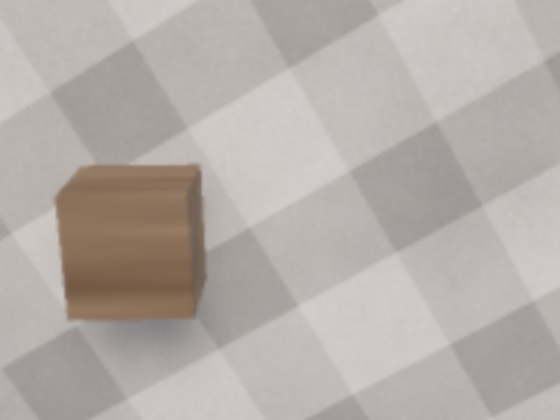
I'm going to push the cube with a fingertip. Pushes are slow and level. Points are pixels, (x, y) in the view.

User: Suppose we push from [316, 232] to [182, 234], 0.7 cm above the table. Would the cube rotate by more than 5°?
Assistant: No
